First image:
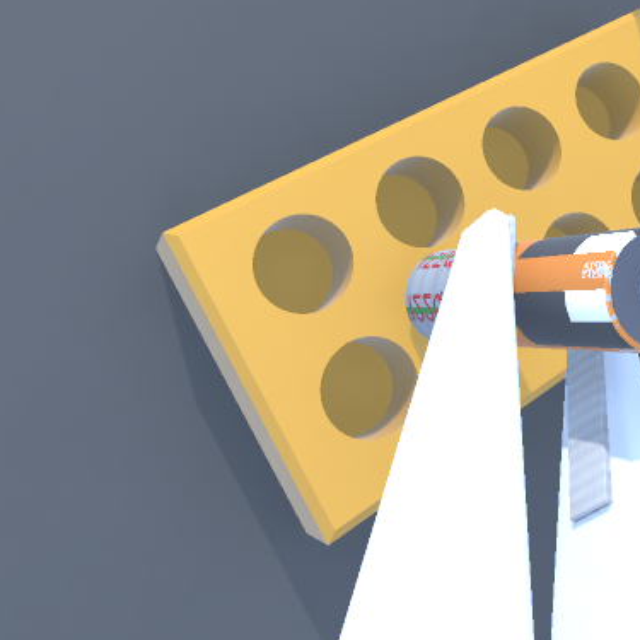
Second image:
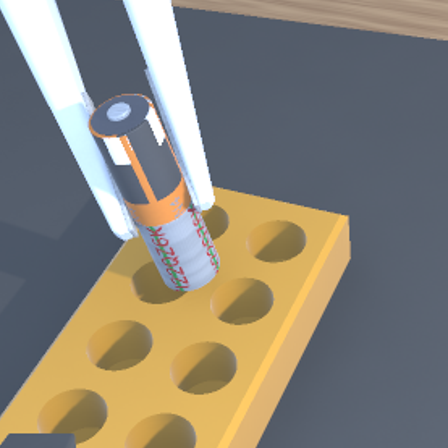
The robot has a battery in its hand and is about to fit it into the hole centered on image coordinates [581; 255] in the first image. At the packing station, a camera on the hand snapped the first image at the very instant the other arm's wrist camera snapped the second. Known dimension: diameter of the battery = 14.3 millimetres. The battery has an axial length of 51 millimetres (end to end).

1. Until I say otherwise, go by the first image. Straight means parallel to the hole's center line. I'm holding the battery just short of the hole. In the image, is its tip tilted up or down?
Up
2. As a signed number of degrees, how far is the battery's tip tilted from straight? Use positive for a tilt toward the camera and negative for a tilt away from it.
+7°
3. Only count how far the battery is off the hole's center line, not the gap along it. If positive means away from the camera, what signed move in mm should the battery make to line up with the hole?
+26.3 mm
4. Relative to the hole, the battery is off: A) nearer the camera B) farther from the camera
A
